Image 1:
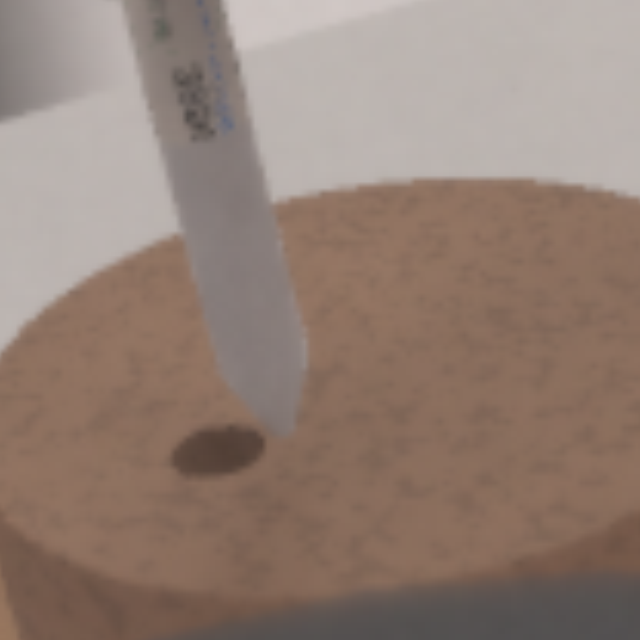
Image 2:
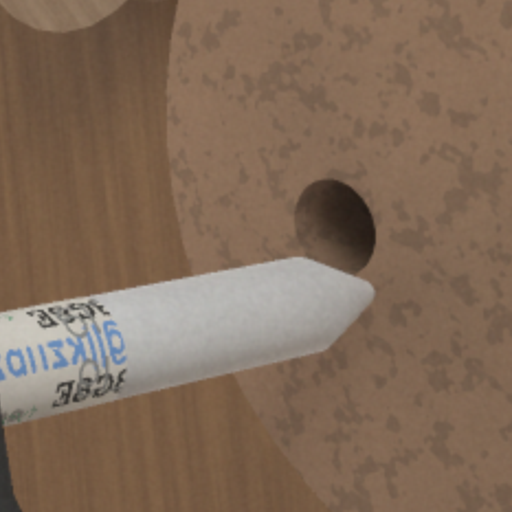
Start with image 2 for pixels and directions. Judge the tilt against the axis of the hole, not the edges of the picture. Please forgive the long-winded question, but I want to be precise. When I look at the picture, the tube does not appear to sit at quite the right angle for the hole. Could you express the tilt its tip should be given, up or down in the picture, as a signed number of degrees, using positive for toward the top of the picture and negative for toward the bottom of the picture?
+4°

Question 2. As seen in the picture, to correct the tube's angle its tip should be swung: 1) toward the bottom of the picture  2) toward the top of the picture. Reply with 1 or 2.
2

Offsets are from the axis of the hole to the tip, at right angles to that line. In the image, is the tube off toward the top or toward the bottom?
Bottom

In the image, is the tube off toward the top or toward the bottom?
Bottom

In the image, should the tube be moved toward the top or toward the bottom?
Top

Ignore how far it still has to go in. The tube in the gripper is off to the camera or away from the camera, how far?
To the camera, 3.4 mm.

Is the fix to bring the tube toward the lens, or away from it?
Away from the lens, 3.4 mm.

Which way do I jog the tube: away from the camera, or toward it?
away
